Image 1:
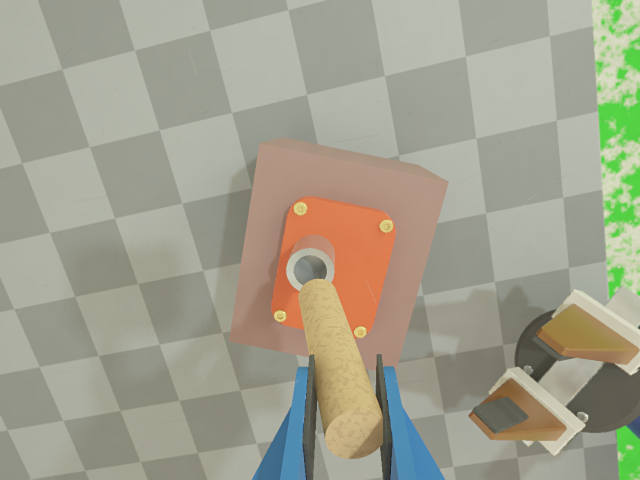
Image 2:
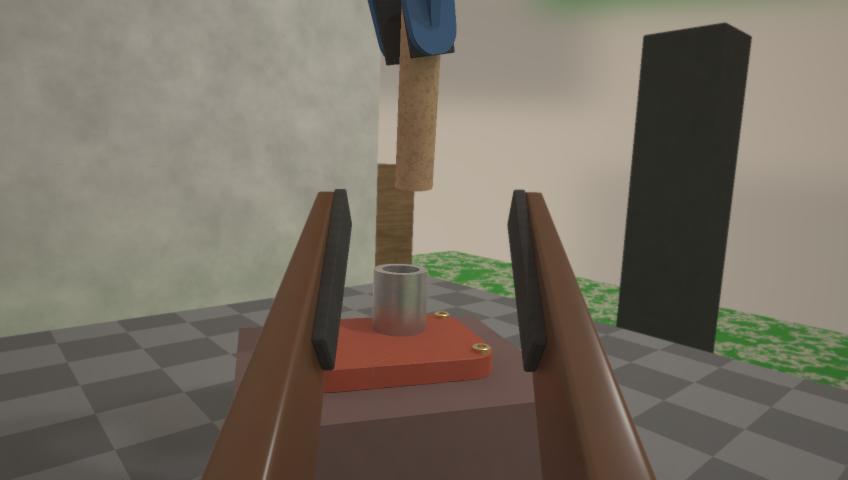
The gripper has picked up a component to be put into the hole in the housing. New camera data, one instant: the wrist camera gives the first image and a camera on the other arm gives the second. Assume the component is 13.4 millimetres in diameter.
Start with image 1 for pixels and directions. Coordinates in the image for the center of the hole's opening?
[310, 271]
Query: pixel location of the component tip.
[317, 296]
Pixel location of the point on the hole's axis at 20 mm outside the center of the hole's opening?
[306, 289]
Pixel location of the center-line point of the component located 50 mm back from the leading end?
[344, 392]
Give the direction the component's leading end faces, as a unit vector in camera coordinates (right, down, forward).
[-0.13, -0.34, 0.93]
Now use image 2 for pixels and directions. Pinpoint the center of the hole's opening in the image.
[400, 269]
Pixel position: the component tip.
[413, 186]
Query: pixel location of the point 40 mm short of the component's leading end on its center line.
[419, 69]
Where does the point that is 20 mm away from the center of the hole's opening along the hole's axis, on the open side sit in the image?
[402, 215]
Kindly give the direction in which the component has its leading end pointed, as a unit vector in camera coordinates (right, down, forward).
[-0.05, 0.94, 0.33]
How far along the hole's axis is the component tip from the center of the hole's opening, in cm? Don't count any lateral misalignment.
3.08 cm
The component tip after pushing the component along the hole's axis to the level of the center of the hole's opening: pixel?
[410, 271]
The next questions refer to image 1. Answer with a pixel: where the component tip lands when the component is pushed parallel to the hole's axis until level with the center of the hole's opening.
[321, 267]
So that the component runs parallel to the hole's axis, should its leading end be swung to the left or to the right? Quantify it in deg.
right, 11°
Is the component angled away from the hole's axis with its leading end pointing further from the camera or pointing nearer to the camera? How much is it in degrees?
nearer, 3°
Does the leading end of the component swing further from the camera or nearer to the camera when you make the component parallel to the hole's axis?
further
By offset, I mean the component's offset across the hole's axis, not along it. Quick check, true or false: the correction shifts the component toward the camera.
False
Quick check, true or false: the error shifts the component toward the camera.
True
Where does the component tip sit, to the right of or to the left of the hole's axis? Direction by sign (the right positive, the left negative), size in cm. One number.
0.44
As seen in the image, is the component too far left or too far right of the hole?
Too far right
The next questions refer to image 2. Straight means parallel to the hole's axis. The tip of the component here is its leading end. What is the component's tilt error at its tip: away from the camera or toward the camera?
The tip is off by 11° away from the camera.
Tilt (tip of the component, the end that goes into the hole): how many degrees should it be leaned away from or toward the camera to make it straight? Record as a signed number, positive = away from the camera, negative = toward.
-11°
